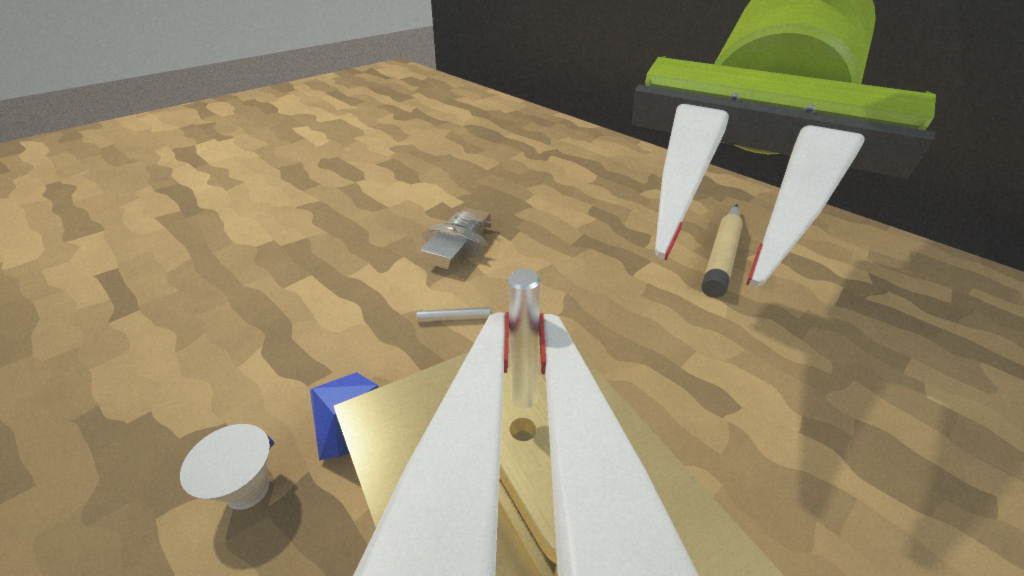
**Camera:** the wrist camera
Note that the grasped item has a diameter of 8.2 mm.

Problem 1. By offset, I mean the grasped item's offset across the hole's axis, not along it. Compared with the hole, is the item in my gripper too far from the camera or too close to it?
It's too far from the camera.

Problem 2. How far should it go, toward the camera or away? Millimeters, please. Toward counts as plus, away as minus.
+4.2 mm

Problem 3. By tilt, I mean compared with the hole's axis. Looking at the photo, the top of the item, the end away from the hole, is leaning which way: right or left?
left

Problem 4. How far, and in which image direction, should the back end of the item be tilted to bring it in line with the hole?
2° to the right

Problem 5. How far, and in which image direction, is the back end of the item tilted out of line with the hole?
2° to the left
